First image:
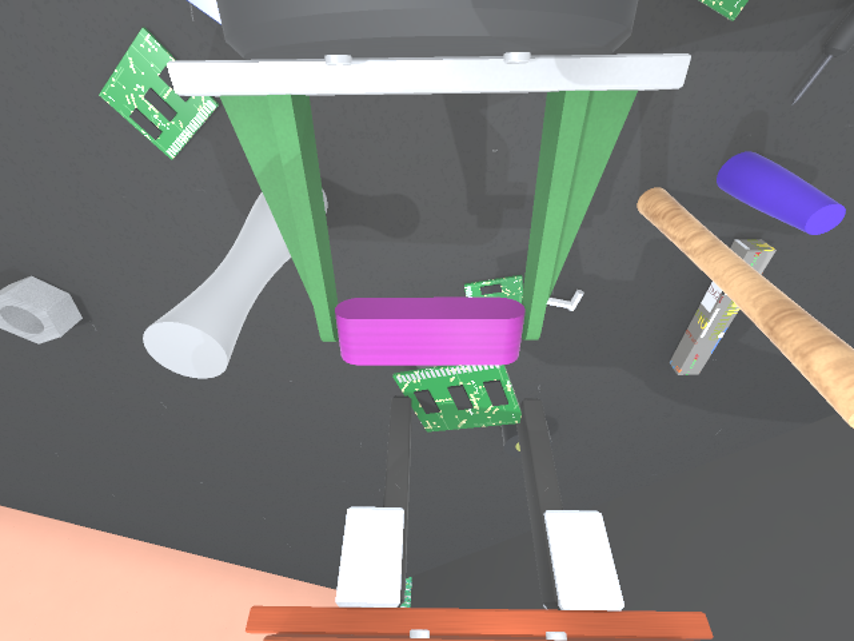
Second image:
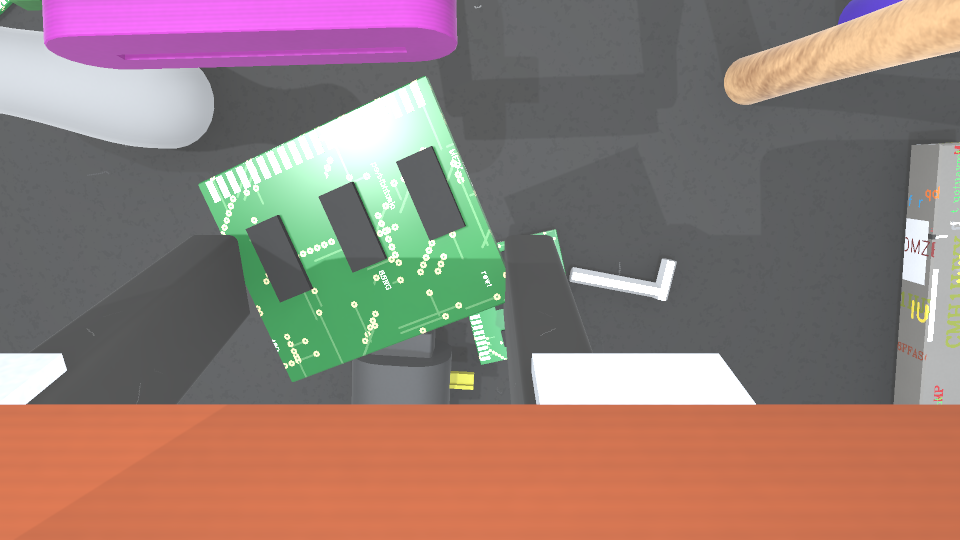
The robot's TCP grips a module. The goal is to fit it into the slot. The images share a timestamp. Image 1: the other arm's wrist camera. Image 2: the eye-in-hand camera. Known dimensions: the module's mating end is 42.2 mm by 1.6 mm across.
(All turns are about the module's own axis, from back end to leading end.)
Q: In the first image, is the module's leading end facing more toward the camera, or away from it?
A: Toward
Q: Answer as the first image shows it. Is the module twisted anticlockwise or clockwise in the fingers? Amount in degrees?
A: 9 degrees clockwise
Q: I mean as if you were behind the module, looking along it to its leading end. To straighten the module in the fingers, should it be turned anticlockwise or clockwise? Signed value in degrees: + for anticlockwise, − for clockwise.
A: -9
